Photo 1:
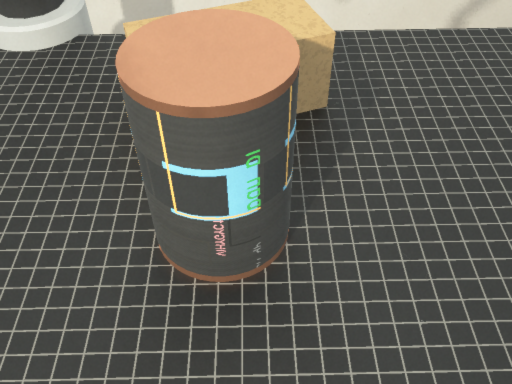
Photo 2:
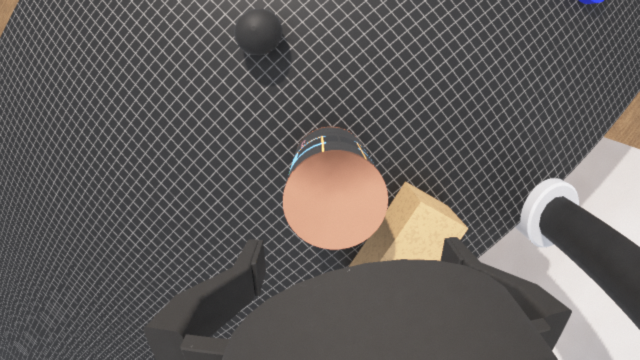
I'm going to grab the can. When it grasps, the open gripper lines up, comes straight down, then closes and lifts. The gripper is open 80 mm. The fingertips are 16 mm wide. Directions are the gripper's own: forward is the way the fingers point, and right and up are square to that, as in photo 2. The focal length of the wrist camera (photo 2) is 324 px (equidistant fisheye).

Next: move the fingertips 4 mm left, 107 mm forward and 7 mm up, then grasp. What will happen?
It's held firmly, and lifts cleanly.
